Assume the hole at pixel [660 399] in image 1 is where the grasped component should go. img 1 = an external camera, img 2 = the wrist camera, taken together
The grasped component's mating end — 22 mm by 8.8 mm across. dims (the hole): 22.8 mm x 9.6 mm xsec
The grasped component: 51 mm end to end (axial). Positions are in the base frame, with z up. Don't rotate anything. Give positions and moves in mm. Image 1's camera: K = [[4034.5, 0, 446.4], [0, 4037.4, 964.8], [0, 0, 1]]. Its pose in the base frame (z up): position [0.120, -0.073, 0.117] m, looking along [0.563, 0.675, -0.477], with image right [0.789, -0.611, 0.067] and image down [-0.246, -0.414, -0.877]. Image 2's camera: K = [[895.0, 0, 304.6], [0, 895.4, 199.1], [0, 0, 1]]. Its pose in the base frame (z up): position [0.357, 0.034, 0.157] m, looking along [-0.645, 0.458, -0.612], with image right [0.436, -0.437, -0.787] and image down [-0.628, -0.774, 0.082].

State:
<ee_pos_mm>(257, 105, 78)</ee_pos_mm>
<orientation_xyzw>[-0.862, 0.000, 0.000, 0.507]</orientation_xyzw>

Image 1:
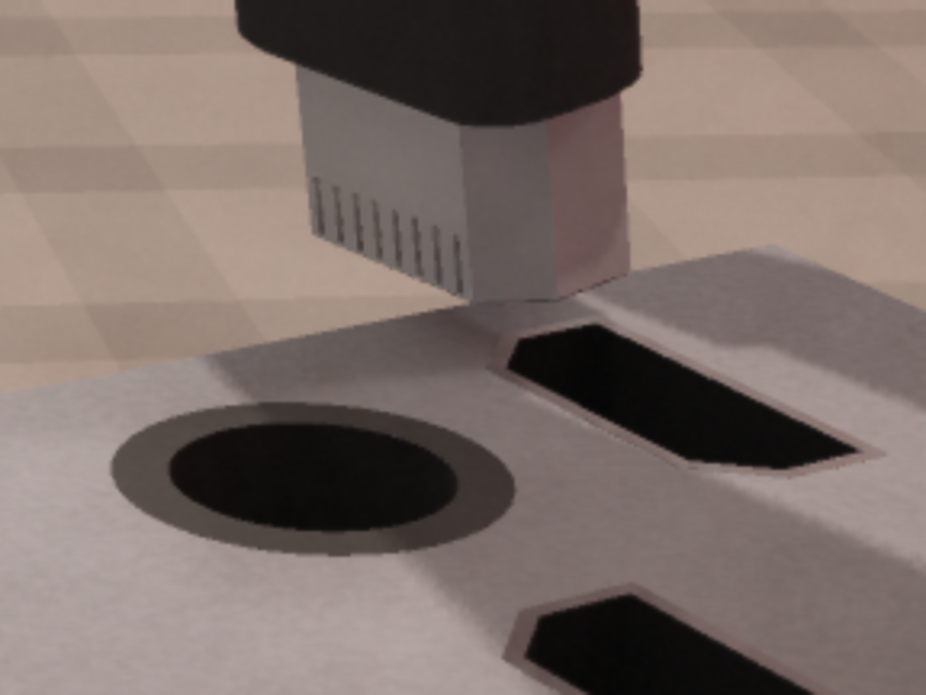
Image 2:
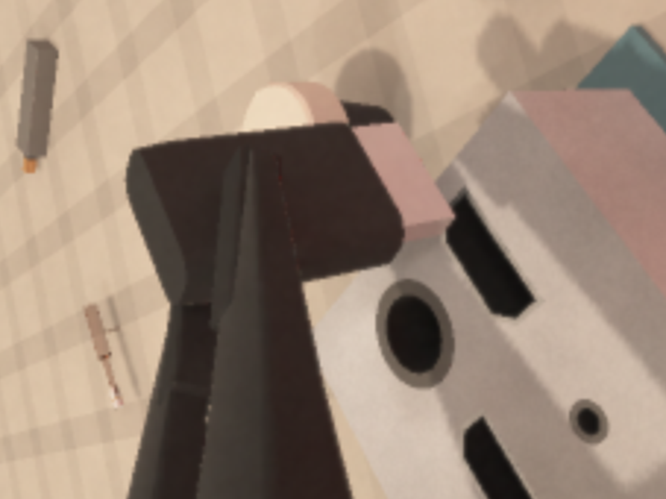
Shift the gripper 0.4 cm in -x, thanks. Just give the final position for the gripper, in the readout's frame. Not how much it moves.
(253, 105, 78)
